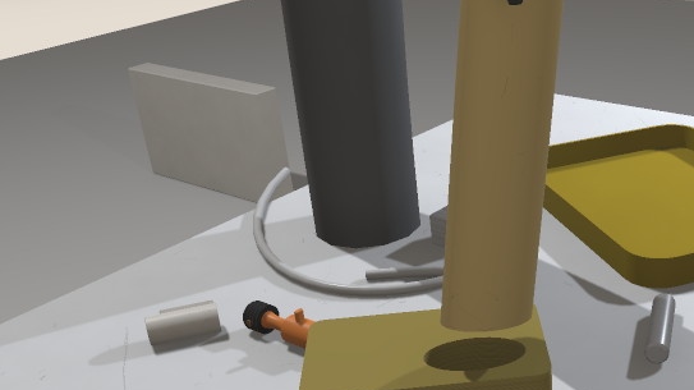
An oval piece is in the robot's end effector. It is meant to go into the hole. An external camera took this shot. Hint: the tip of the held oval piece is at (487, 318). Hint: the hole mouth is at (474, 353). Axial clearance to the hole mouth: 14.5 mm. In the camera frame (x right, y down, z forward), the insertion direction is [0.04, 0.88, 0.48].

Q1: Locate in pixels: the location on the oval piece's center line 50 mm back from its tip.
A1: (497, 196)

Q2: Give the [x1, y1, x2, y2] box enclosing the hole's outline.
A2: [423, 337, 525, 371]

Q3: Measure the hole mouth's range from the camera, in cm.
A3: 38.4 cm

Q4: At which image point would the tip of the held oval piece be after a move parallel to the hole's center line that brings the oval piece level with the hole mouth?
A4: (489, 349)

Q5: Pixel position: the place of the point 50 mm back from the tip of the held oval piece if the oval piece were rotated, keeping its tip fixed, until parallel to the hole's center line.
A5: (478, 201)

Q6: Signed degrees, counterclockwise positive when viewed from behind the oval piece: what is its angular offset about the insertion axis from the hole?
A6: +27

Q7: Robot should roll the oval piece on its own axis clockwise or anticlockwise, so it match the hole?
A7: clockwise

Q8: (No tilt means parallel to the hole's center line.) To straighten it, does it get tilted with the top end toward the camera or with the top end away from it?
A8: Top toward

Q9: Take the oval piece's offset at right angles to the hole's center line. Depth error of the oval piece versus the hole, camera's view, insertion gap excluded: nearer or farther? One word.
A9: farther

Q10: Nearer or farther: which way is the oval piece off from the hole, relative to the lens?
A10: Farther

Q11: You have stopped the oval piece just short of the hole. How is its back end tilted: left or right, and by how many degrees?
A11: Right, 8°

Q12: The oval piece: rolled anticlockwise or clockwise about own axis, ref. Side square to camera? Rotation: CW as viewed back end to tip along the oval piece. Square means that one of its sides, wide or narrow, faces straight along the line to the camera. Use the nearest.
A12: Anticlockwise
